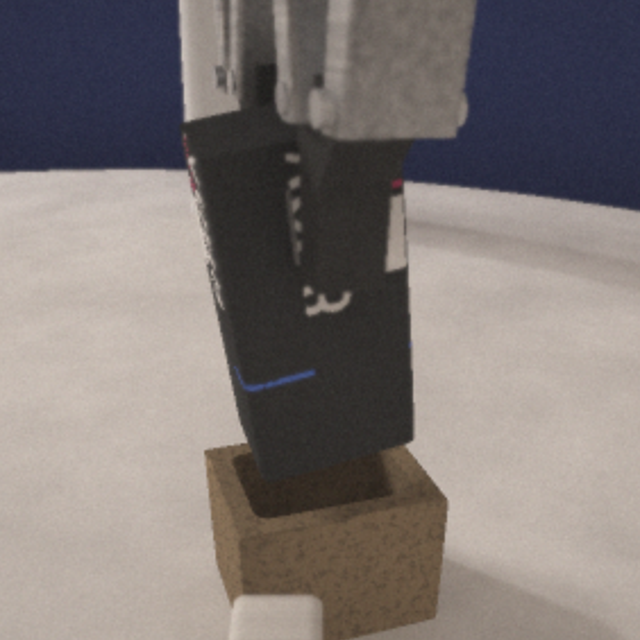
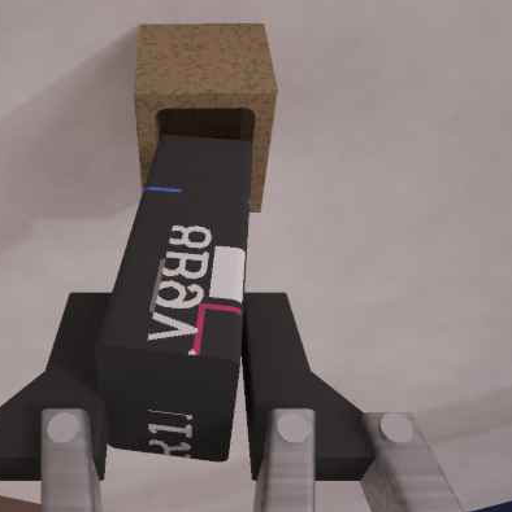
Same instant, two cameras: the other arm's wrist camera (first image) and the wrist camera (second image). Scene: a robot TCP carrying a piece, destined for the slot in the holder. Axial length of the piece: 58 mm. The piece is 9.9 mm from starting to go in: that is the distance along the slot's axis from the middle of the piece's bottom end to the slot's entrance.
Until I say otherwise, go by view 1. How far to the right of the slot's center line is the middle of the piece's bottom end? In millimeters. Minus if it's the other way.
0.9
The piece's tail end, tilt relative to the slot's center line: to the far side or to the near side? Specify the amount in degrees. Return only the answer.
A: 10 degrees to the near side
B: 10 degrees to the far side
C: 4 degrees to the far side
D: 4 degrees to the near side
A
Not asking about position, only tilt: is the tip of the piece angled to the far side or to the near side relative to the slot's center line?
Far side
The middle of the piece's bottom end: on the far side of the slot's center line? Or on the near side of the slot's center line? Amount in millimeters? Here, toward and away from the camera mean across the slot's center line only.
0.1 mm to the near side
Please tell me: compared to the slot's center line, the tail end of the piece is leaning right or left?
Left
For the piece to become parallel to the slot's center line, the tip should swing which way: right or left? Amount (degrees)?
5 degrees left
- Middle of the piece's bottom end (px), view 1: [324, 427]
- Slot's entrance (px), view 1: [320, 472]
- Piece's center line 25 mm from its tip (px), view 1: [309, 311]
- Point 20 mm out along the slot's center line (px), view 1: [319, 378]
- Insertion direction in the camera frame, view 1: [0.01, 0.83, 0.55]
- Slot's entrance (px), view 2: [203, 159]
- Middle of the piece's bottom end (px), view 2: [203, 190]
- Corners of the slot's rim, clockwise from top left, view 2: [154, 108], [256, 107], [246, 202], [158, 203]
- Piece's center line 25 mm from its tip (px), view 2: [191, 263]
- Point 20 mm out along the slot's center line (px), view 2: [206, 219]
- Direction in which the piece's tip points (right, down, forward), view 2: [0.13, -0.63, 0.77]
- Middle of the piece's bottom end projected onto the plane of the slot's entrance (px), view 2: [202, 161]
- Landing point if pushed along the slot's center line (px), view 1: [324, 472]
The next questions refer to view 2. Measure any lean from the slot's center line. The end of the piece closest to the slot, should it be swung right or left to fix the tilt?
It should be swung left.
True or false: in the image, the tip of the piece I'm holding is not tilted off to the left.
True
